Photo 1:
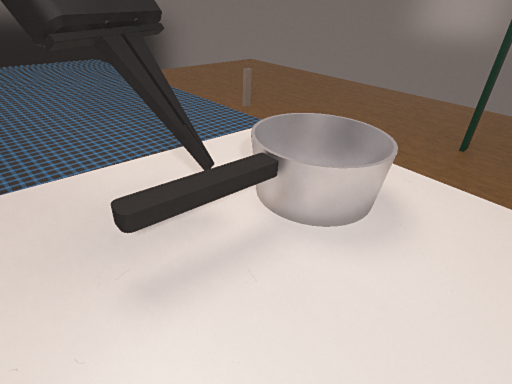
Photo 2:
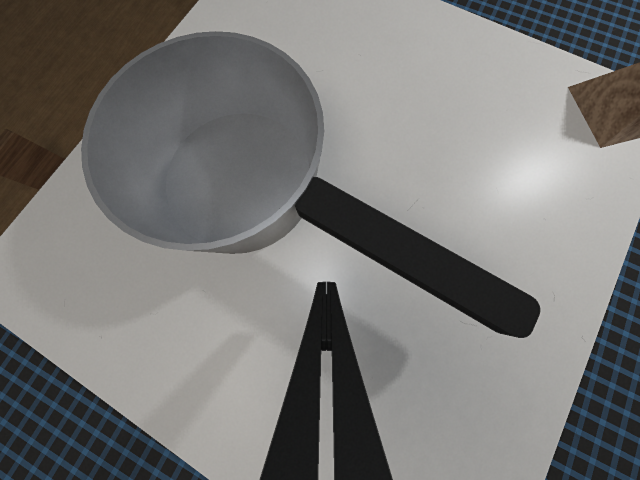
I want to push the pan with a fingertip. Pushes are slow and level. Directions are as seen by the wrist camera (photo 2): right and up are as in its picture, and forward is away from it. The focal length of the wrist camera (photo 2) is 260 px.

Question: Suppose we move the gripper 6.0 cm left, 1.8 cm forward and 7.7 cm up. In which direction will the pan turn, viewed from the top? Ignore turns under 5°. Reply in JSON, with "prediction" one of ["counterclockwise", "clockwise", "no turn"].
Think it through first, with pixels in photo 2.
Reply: The push goes from [326, 285] to [231, 160].
In photo 2, it goes mostly up.
The center of mass is at [237, 169]. Projected to the push's height, it's at [227, 155].
The push's line passes through the center of mass.
Pushing up, through the center of mass, slides it with almost no turn.
Answer: {"prediction": "no turn"}

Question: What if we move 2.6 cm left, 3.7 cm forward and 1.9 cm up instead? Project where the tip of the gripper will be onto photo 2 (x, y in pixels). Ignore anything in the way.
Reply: [288, 250]

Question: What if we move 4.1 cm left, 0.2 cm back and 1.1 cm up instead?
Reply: [253, 266]
